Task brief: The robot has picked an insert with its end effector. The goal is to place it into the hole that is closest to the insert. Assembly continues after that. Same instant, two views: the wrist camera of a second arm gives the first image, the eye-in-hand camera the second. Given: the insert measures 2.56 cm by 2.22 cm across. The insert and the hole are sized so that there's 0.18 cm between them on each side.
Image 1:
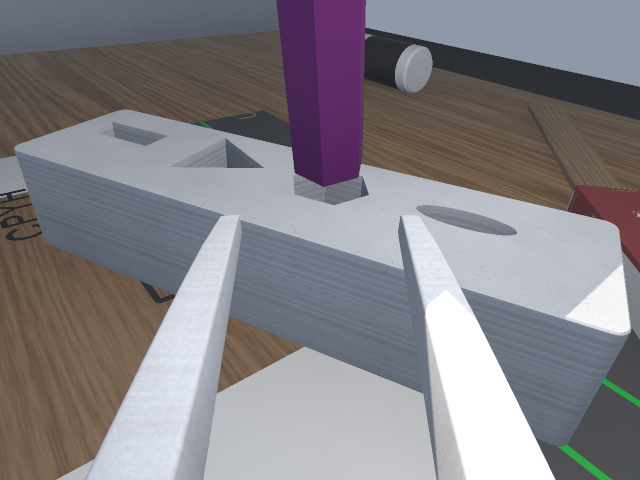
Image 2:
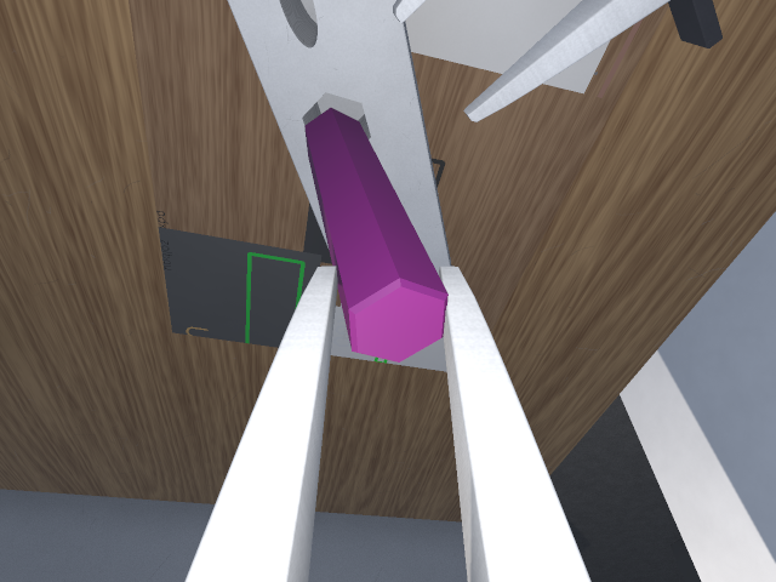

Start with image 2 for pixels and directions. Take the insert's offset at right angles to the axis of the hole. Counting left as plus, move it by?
-0.8 mm
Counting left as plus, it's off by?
0.8 mm
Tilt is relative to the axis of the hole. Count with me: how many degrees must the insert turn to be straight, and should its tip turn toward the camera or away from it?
7 degrees, toward the camera.
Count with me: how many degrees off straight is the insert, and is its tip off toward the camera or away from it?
7 degrees, away from the camera.
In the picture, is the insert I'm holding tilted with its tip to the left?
Yes
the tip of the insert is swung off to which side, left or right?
left
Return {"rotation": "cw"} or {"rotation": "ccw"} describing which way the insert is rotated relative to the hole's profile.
{"rotation": "cw"}
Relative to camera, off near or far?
Far
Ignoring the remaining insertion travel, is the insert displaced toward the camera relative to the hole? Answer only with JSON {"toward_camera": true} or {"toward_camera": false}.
{"toward_camera": false}
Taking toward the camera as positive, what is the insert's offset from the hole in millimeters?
-2.2 mm
